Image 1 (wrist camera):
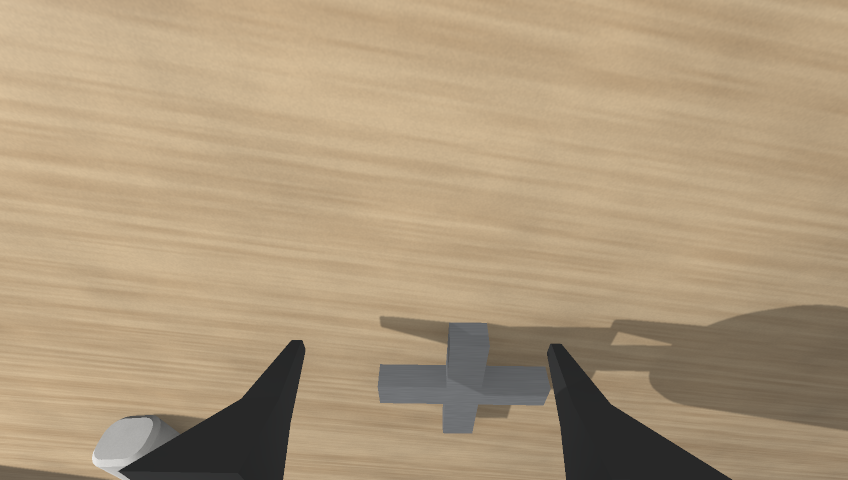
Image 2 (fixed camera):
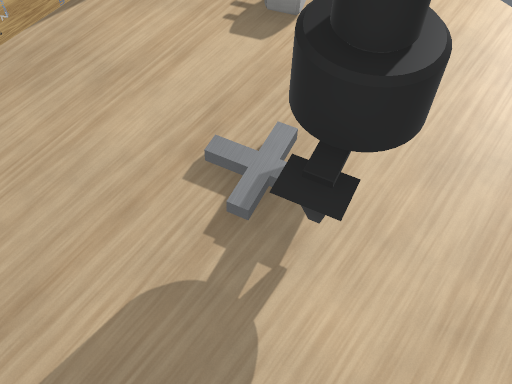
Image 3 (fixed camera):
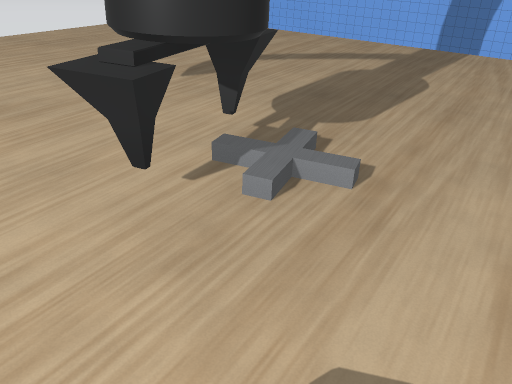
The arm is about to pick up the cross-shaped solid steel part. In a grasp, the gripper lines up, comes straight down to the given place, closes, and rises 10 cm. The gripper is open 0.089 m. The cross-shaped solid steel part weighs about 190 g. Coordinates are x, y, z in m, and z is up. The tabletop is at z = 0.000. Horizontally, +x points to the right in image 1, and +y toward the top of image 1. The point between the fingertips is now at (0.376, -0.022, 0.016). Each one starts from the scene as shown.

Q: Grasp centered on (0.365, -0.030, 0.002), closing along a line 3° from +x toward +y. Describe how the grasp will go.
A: It slips out as the fingers close.

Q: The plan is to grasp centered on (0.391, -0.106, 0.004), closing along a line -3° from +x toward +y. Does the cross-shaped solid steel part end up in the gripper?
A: Yes.

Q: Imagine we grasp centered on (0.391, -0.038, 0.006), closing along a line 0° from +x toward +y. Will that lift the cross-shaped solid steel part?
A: Yes
